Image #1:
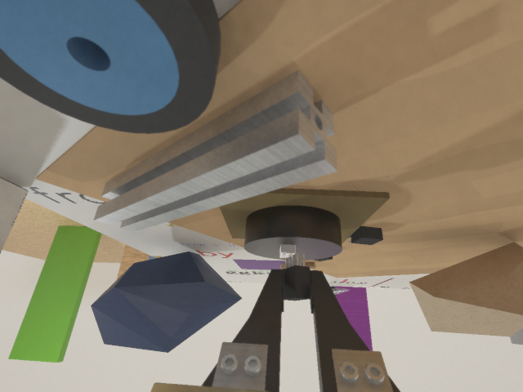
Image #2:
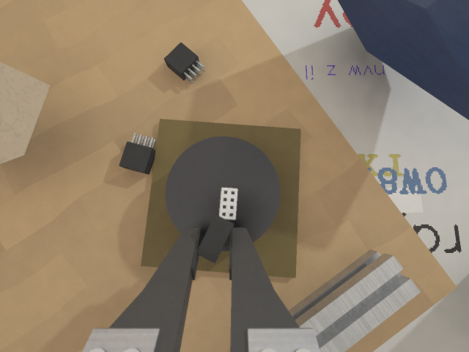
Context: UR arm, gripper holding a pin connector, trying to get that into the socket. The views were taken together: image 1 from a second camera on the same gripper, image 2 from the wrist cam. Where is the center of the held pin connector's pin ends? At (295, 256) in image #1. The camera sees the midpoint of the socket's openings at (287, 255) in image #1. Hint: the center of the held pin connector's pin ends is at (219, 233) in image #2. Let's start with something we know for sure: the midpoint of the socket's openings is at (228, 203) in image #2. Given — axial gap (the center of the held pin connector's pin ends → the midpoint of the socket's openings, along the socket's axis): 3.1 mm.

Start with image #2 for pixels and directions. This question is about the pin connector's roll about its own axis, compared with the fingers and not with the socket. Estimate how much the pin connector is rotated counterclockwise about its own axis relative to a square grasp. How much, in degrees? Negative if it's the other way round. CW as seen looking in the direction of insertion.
-27
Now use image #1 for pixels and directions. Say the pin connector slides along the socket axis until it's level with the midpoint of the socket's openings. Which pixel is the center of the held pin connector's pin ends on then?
(295, 250)
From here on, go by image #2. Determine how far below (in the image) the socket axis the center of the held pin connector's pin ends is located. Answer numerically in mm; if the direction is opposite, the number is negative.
+13.8
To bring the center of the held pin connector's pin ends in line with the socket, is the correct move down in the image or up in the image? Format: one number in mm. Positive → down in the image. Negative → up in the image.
-13.8
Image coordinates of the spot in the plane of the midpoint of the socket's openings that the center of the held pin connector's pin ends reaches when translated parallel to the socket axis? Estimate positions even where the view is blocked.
(219, 233)
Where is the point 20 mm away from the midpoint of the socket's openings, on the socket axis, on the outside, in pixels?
(226, 201)
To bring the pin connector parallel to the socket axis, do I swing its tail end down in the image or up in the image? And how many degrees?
1 deg up
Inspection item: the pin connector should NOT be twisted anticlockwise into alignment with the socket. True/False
False
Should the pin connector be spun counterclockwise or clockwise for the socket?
Counterclockwise
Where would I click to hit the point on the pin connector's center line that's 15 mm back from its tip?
(216, 237)
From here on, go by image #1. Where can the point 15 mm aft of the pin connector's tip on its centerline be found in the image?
(295, 286)
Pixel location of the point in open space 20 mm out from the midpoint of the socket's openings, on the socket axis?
(286, 292)
